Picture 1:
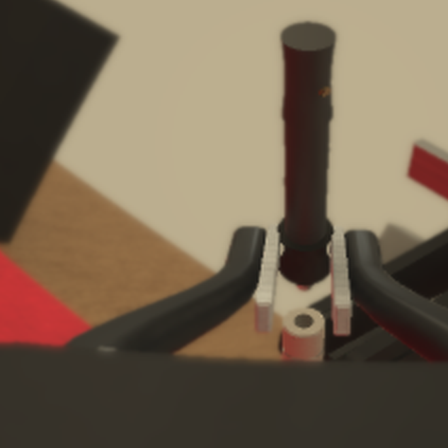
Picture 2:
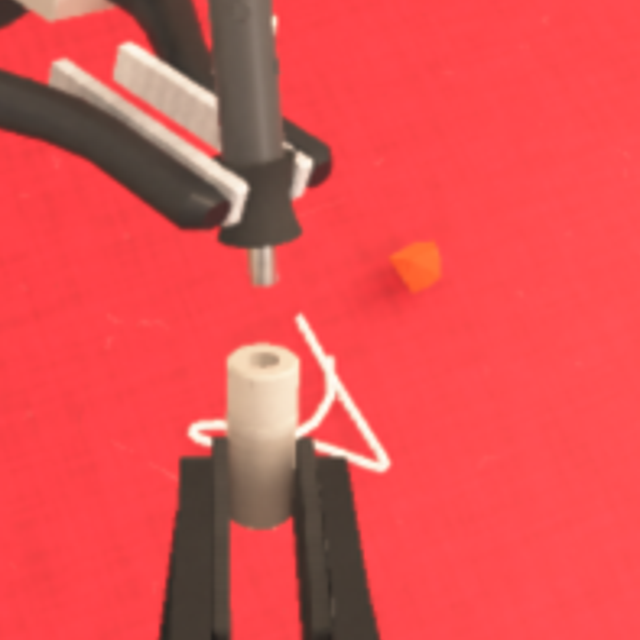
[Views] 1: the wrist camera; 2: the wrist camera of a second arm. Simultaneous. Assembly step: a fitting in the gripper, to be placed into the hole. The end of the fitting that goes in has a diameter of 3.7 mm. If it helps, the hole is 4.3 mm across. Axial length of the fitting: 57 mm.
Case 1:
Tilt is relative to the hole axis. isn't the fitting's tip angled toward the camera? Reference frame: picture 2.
yes

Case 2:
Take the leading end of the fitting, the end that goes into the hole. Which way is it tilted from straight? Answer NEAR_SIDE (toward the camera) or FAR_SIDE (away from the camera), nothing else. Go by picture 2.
NEAR_SIDE
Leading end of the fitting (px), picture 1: (304, 284)
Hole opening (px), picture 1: (303, 321)
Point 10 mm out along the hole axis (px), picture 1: (304, 286)
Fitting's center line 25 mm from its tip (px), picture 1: (306, 194)
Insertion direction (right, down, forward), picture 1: [-0.02, 0.85, 0.53]
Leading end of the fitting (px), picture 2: (263, 281)
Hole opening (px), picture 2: (263, 359)
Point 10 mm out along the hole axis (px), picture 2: (264, 287)
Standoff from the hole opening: 10.7 mm
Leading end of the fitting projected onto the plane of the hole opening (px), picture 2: (262, 359)
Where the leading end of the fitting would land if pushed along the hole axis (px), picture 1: (303, 321)
